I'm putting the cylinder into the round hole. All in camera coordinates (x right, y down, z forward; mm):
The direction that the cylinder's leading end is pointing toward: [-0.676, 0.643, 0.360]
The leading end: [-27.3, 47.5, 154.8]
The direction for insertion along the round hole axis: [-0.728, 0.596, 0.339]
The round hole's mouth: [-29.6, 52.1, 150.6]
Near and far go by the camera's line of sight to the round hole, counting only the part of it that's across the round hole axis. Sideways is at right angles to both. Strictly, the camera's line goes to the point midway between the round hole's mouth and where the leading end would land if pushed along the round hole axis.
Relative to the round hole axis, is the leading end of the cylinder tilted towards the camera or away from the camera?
Away
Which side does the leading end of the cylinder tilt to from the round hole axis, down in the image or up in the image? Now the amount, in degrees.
4 degrees down
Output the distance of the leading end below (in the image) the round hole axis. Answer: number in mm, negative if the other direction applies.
-3.0
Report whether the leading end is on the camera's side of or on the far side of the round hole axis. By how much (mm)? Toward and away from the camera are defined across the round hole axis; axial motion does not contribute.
5.1 mm to the far side
